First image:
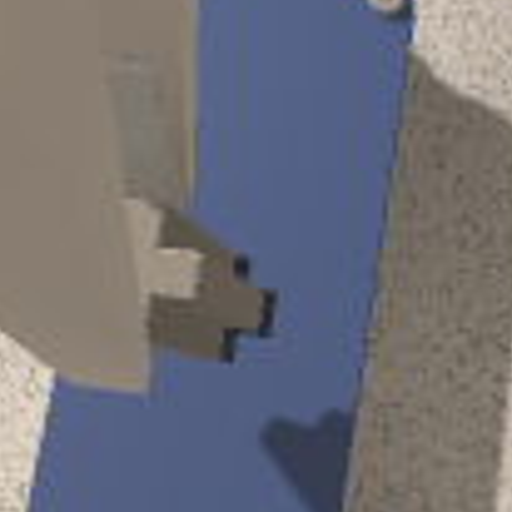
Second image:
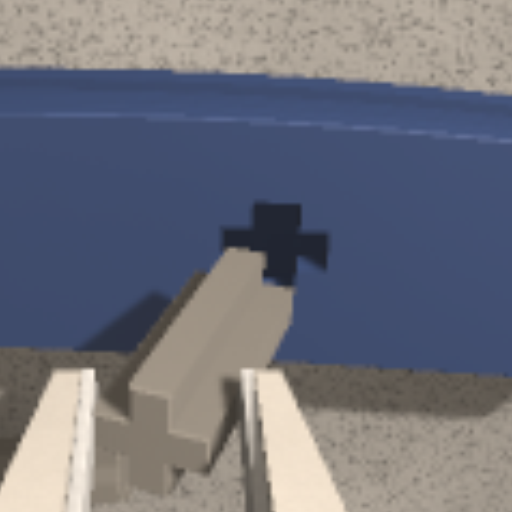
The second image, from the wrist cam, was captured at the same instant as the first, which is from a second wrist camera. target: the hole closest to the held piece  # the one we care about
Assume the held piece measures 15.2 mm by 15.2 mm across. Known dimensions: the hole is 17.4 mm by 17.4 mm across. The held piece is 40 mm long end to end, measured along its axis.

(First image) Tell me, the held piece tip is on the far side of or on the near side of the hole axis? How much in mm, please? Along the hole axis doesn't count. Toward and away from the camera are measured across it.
near side, 4.3 mm

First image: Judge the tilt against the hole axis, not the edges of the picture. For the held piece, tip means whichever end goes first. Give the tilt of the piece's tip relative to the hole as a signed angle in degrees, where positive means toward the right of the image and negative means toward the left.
+11°

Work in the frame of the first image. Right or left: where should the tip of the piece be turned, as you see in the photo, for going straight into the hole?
left

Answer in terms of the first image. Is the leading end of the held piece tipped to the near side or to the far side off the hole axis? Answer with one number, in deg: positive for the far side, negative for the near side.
13

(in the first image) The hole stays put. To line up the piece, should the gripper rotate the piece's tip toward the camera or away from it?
Rotate the tip 13° toward the camera.

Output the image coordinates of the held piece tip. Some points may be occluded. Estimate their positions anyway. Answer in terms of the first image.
(209,305)

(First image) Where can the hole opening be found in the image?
(218,306)

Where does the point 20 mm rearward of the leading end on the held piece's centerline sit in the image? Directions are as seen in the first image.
(176,289)

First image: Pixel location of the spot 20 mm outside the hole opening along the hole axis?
(214,257)

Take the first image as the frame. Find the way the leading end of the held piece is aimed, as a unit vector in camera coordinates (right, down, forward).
[0.10, 0.01, 0.99]

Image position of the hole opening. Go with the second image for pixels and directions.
(274,249)

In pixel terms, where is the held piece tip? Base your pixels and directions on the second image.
(244,294)

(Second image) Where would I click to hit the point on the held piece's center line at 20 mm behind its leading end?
(202,360)

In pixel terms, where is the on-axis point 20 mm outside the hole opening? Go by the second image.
(273,326)

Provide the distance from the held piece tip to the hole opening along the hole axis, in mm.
12.8 mm

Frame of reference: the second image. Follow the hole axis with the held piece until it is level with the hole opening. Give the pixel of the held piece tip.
(246,247)

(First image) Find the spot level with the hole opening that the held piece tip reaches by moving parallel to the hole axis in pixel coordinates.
(212,333)
